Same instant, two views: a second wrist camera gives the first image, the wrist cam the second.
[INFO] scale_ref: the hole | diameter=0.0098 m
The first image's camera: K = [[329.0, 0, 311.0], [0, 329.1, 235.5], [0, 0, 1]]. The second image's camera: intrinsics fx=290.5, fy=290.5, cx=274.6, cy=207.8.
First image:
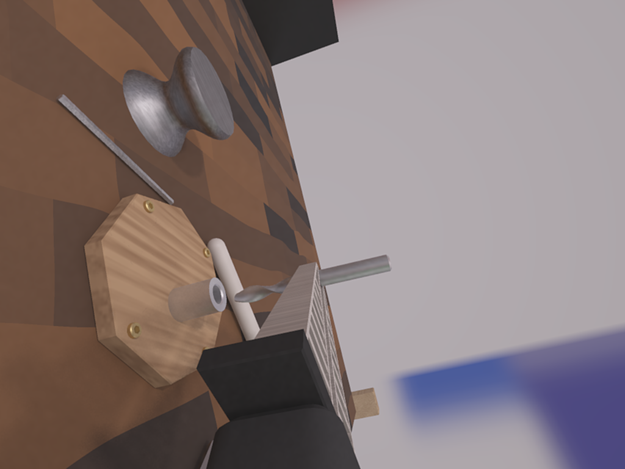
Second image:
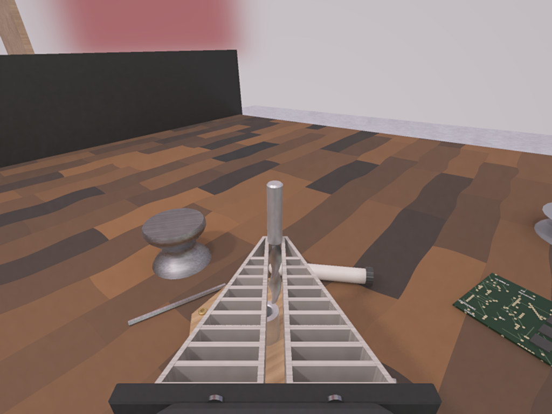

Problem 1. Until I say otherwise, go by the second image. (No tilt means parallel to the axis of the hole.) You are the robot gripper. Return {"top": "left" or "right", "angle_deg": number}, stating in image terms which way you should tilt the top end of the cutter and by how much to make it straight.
{"top": "left", "angle_deg": 2}

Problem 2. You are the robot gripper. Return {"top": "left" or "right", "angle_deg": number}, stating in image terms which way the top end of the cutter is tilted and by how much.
{"top": "right", "angle_deg": 2}

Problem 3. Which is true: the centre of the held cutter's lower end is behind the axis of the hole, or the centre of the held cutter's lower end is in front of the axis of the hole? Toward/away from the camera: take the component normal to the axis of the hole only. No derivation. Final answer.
behind

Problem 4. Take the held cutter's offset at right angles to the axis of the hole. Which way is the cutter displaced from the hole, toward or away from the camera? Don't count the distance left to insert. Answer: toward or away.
away

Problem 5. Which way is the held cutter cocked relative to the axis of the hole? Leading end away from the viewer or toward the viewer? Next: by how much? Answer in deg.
0°

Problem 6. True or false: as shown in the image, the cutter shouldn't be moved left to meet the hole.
False

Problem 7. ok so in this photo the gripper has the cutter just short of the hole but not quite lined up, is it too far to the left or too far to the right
too far to the right
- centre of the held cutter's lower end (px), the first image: (236, 297)
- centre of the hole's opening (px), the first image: (218, 294)
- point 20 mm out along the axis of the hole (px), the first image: (254, 284)
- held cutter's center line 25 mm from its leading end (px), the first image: (282, 287)
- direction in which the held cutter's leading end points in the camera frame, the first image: [-0.96, 0.24, 0.13]
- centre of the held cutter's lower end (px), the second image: (274, 299)
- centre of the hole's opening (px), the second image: (265, 310)
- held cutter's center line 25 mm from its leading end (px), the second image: (274, 268)
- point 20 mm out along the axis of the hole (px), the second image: (263, 287)
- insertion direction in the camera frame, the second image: [0.04, 0.88, 0.47]
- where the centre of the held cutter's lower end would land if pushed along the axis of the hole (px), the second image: (275, 307)
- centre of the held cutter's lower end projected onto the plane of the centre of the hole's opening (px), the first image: (224, 300)
